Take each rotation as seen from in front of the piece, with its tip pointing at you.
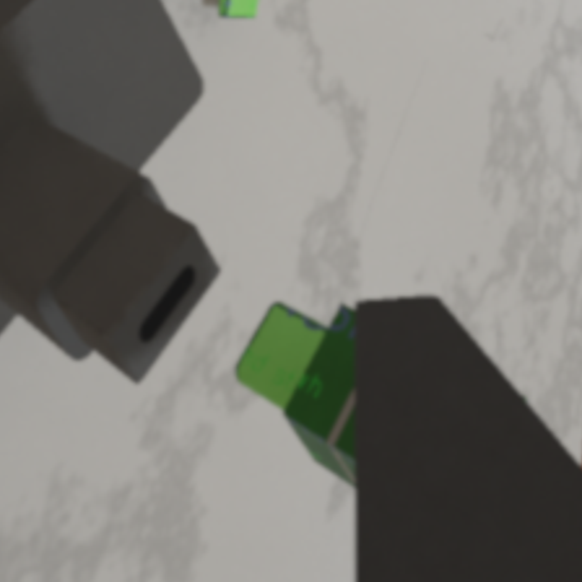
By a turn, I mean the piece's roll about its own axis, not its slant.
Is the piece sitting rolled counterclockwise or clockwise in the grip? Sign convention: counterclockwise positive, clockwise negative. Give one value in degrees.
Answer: -29.3
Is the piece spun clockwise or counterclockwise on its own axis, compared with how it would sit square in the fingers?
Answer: clockwise
